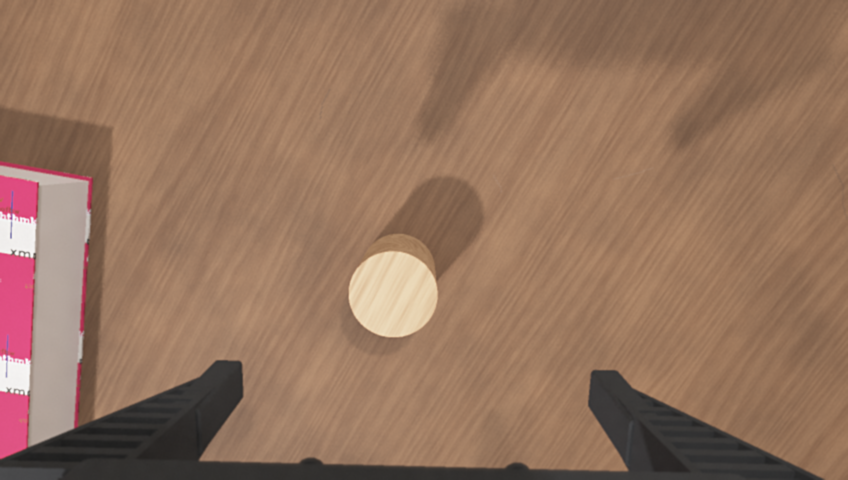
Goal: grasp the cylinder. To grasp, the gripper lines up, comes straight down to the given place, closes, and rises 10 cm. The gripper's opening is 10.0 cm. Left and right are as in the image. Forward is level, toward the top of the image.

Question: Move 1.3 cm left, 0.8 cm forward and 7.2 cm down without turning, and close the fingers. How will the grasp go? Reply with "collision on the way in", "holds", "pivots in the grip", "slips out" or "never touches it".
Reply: holds

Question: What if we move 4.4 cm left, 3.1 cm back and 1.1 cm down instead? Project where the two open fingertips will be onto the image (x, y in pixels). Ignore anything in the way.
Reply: (125, 452) and (436, 460)

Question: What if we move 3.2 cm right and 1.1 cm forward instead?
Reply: (353, 344) and (702, 353)

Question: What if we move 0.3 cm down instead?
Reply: (247, 375) and (585, 383)

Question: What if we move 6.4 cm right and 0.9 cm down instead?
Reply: (462, 365) and (786, 374)

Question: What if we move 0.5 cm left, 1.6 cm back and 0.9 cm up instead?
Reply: (216, 446) and (576, 455)

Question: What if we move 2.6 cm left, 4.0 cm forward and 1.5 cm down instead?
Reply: (168, 235) and (495, 244)
